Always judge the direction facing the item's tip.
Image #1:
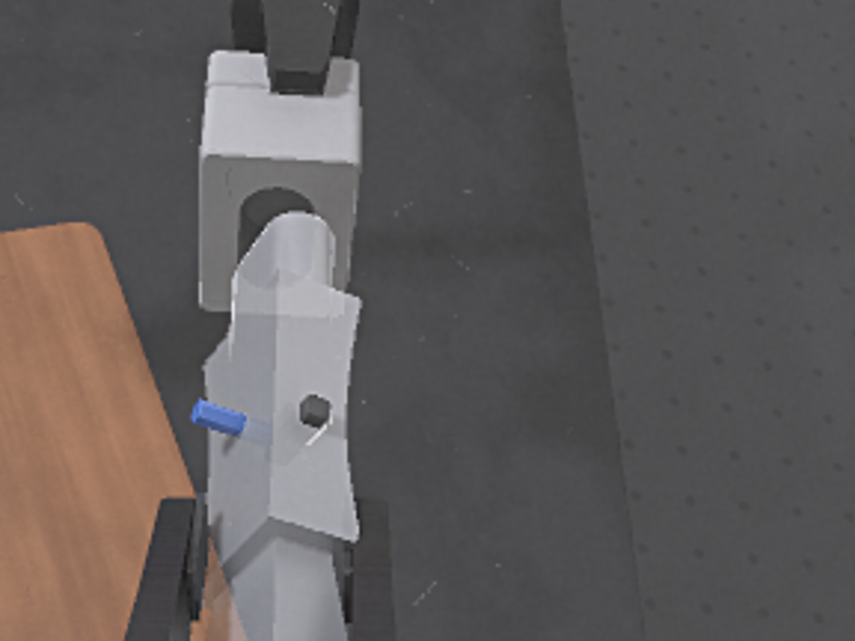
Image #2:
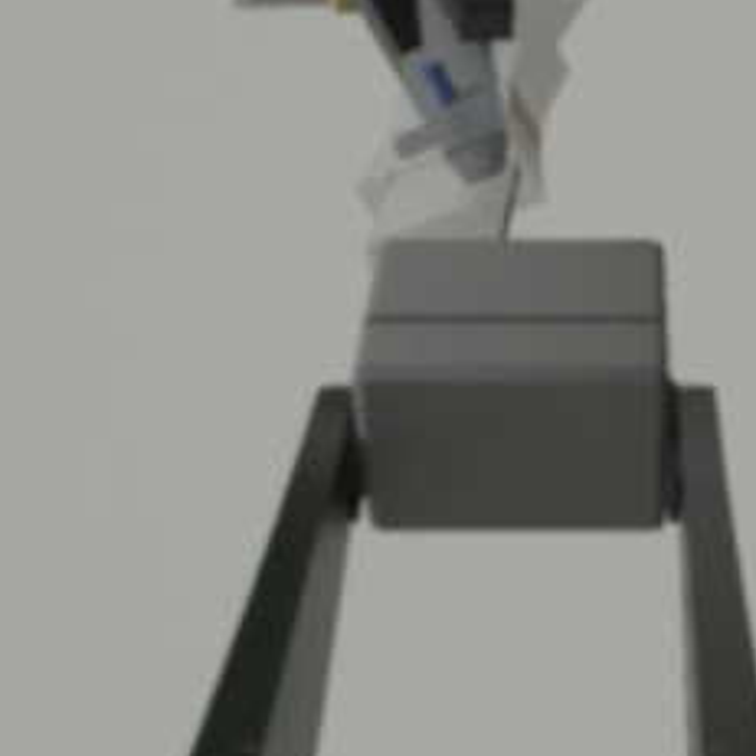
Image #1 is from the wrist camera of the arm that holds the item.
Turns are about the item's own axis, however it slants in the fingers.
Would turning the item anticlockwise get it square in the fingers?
No
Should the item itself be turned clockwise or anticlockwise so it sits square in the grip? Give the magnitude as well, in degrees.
Clockwise, 30°
